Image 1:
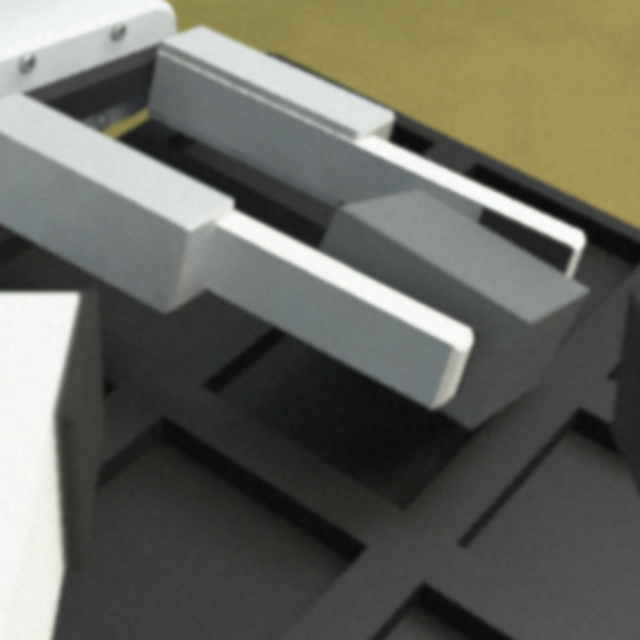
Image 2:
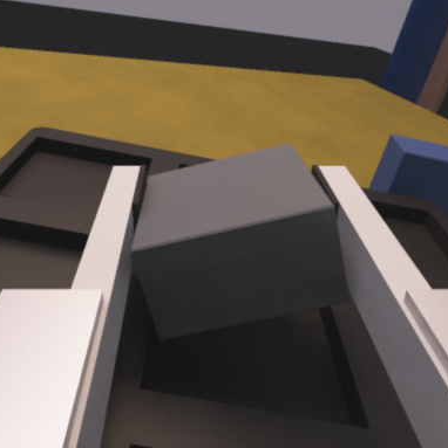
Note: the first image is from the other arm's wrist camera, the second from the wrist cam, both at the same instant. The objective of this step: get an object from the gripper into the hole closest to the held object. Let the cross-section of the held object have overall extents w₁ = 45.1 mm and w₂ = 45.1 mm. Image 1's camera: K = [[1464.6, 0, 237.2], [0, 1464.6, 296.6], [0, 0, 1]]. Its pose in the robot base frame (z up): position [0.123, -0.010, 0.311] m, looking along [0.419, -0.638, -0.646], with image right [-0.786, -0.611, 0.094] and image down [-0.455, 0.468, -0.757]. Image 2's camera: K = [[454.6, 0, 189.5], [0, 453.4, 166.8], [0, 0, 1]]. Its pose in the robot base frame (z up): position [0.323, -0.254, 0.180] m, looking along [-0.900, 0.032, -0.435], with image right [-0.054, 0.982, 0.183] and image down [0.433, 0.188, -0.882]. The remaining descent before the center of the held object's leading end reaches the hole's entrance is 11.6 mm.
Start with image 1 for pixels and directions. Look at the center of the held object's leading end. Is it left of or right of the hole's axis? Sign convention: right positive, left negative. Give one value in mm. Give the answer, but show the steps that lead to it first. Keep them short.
Bottom at (415, 351), hole at (368, 382)
Gap along the axis ≈ 11.6 mm
Pushed straight in, it lands at (406, 390)
Its miss has a component of 38.9 px right
Scale that way ≈ 4.56 px/mm
Offset = 38.9 / 4.56 = 8.5 mm
Answer: 8.5
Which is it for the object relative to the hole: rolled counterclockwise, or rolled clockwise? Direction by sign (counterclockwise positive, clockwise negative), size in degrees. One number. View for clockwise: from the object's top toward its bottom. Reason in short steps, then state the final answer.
Across its bottom, its midline runs from (332, 298) to (502, 406)
Matched to the hole, that would run from (334, 297) to (501, 407)
So it's rolled about 3° counterclockwise
Answer: 3
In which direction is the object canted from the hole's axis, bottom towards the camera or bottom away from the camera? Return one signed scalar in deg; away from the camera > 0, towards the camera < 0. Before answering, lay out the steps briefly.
If it were straight, the object would be seen about 49° from end-on
It's seen about 71° from end-on
Its top leans 71 - 49 = 22° away from the camera, so its bottom points towards the camera
Answer: -22
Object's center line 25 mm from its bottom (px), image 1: (469, 251)
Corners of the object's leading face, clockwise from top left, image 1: (289, 313), (370, 285), (532, 386), (469, 429)
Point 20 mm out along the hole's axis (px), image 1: (382, 314)
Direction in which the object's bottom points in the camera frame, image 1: [-0.41, 0.85, 0.35]
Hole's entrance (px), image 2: (248, 322)
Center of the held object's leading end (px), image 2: (243, 269)
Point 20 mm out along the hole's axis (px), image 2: (266, 265)
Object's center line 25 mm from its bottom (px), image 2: (223, 189)
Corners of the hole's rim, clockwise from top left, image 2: (164, 248), (321, 277), (369, 429), (139, 388)
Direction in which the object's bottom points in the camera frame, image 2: [0.25, 0.91, 0.34]
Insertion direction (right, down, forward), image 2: [-0.18, 0.88, 0.43]
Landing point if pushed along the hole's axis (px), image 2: (234, 300)
